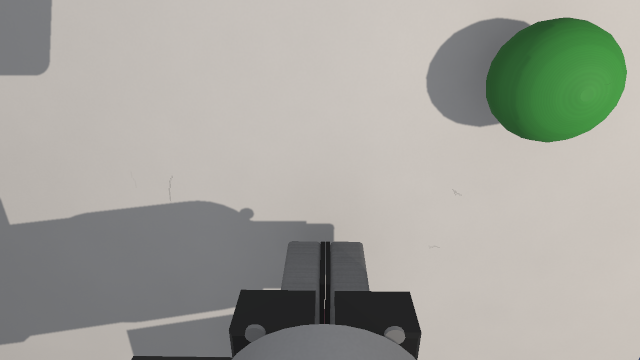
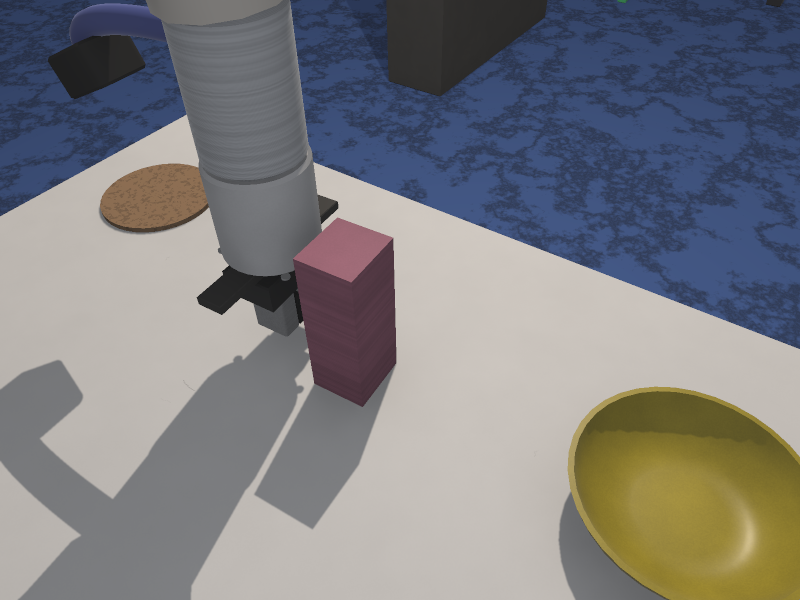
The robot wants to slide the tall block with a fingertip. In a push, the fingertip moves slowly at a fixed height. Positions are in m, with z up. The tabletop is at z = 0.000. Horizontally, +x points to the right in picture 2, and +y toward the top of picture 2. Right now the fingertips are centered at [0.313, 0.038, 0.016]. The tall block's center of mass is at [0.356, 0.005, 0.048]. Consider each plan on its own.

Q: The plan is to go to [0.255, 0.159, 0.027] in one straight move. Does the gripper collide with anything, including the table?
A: Yes

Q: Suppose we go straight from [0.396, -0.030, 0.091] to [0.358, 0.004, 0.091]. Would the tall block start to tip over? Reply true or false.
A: true
